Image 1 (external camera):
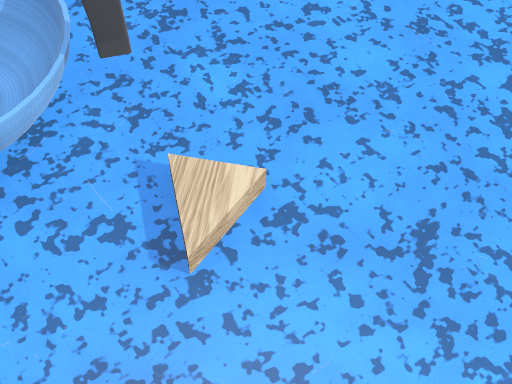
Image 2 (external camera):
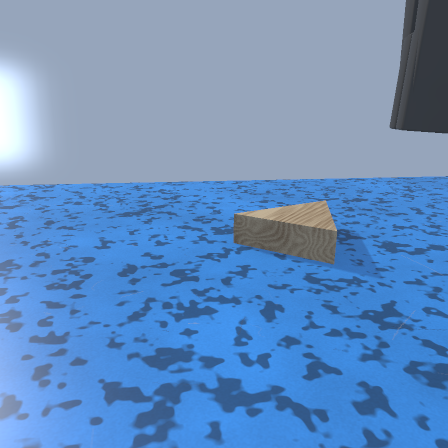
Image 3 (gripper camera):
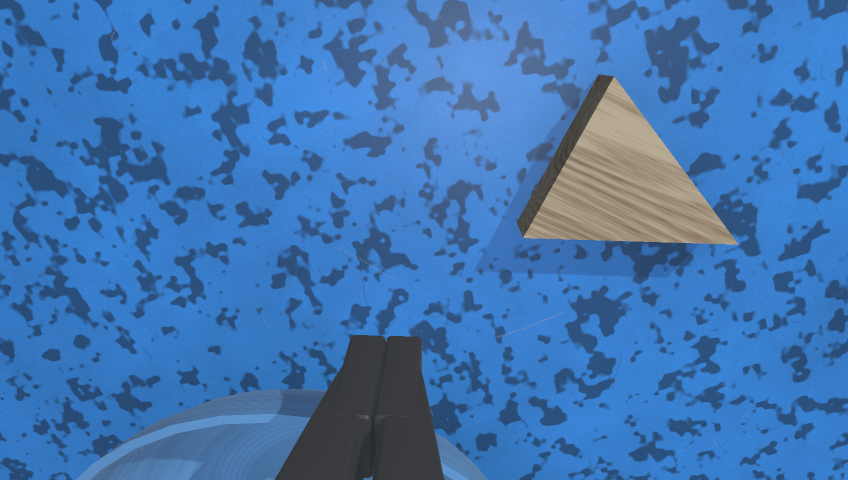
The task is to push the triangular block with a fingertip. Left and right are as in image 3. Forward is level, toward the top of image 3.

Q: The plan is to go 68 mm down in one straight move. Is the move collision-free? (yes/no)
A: no
